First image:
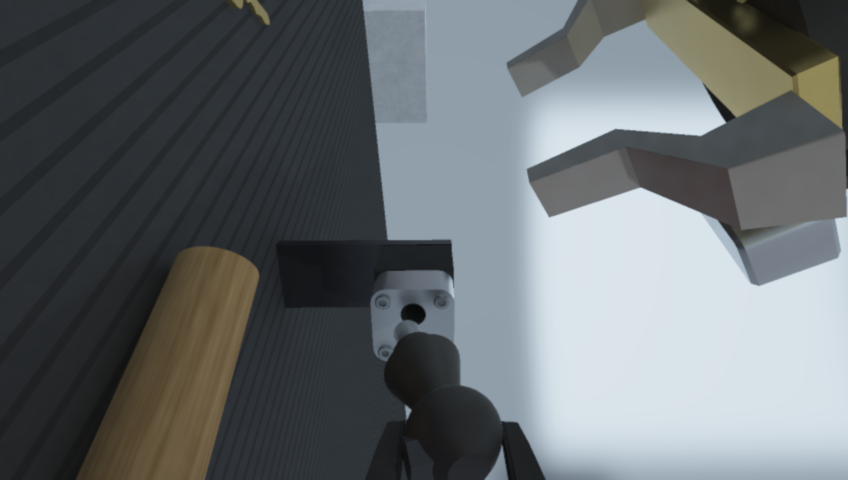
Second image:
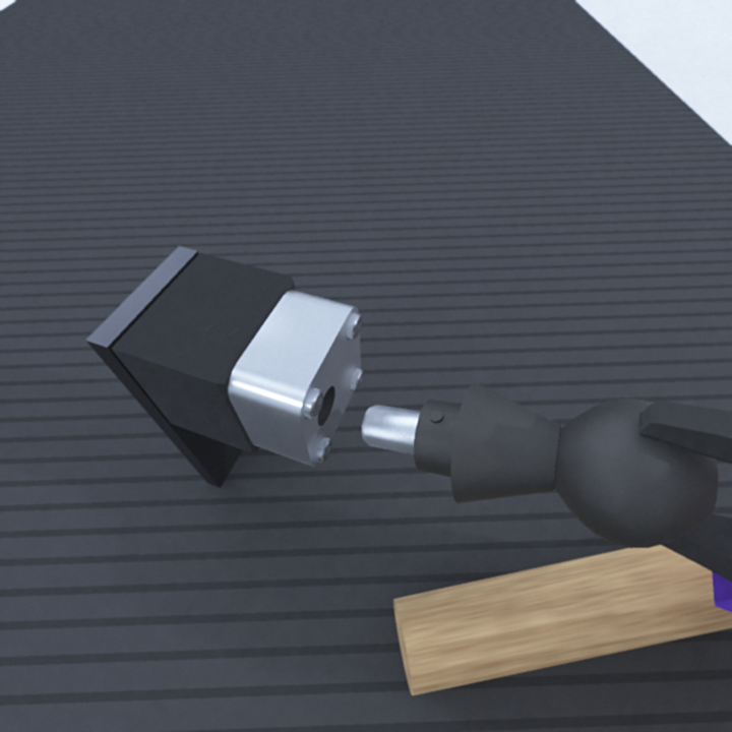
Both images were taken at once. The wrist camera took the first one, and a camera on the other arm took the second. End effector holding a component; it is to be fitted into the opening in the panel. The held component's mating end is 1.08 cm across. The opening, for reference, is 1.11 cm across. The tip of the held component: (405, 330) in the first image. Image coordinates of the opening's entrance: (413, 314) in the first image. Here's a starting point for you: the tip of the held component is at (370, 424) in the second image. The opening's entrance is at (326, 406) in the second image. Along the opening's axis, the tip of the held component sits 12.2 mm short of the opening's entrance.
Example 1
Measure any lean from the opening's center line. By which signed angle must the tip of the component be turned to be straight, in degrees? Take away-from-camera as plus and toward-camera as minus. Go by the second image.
-15°

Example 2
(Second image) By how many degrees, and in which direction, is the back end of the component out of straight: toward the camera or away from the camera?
15°, toward the camera

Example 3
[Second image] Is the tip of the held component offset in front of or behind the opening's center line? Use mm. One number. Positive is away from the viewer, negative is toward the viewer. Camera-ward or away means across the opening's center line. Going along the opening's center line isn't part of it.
2.3

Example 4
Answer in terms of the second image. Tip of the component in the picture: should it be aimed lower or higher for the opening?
higher

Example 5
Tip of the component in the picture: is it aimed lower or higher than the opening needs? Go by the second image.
lower
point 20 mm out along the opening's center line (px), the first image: (411, 341)
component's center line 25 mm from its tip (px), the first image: (422, 367)
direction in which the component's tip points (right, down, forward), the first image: [-0.29, -0.34, 0.90]
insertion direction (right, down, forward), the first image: [0.01, -0.36, 0.93]
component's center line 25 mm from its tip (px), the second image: (464, 441)
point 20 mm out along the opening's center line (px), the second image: (398, 429)
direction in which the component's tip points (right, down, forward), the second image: [-0.89, -0.10, 0.45]
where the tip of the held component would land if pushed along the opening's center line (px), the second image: (327, 410)
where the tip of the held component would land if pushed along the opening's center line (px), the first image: (407, 314)
